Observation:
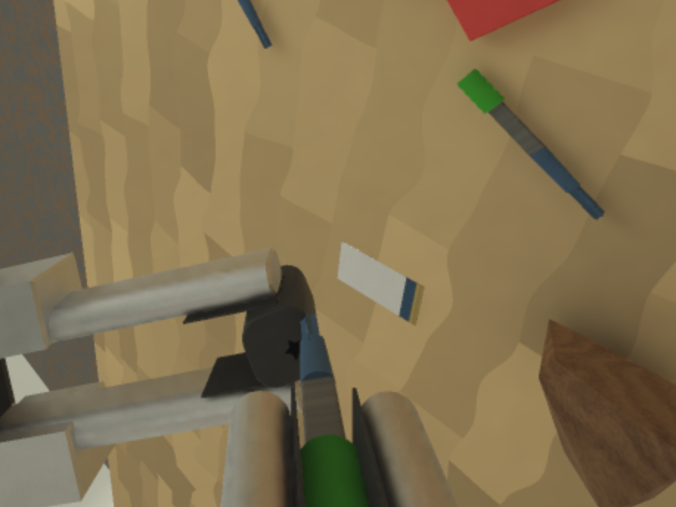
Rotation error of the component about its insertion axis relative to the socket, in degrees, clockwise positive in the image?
+12.7
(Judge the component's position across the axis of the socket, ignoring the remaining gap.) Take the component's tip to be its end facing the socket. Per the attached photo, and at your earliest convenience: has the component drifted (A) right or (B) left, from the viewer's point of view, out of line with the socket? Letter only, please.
A
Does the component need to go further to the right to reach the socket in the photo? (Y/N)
N
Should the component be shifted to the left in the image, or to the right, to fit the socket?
It should be shifted to the left.
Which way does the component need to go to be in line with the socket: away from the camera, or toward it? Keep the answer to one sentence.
It needs to go away from the camera.
